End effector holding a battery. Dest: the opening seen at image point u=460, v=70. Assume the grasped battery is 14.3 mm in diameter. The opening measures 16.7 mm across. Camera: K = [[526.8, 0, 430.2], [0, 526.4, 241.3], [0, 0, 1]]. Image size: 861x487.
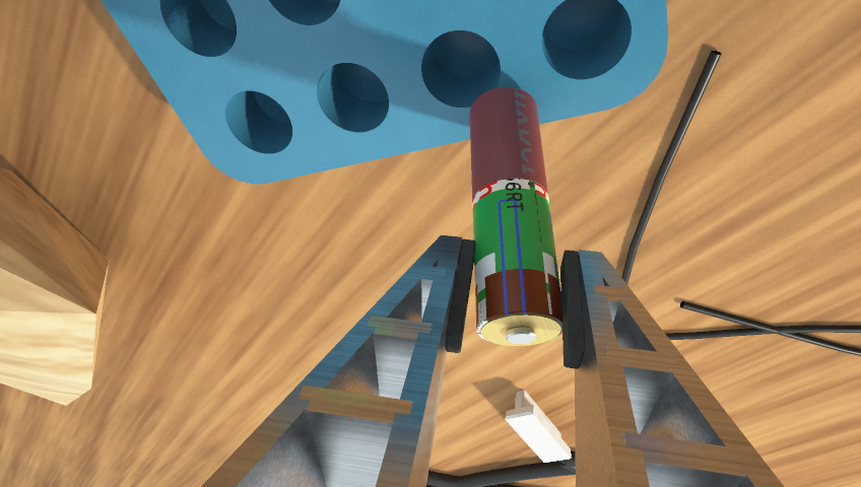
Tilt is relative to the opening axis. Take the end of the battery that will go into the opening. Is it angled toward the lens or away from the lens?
Toward the lens

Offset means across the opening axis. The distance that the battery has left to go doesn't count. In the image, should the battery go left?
Yes

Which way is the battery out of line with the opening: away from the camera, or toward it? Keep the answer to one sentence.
It is out of line away from the camera.

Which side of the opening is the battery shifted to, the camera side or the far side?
The far side, 6.2 mm.

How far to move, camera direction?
6.2 mm toward the camera.

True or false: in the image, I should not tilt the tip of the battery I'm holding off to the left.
True

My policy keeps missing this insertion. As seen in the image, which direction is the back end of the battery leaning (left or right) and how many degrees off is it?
Right, 10 degrees
